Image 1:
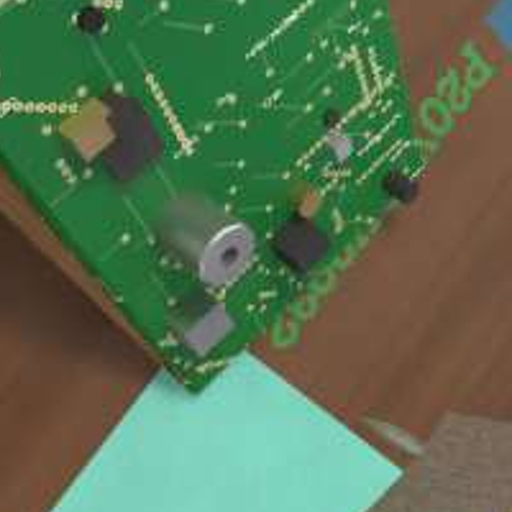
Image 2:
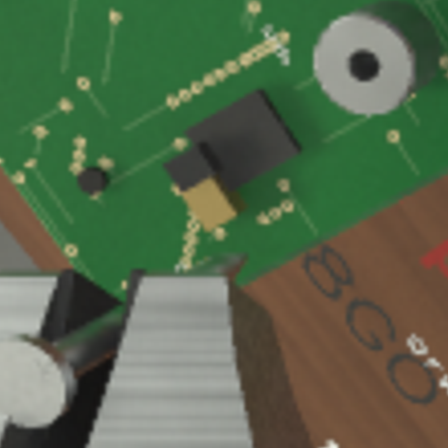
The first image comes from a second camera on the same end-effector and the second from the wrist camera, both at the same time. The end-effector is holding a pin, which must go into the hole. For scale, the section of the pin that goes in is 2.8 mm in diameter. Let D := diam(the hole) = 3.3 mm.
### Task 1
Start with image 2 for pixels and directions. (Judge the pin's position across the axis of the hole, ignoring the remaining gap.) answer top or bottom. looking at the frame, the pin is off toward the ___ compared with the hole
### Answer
bottom
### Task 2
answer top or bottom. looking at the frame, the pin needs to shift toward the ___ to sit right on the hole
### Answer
top
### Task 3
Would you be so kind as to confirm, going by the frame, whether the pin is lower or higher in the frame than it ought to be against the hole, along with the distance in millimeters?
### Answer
Lower, 9 mm
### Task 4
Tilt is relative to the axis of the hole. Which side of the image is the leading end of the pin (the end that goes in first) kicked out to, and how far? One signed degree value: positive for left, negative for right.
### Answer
-8°
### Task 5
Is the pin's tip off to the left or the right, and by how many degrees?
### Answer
The right, 8°
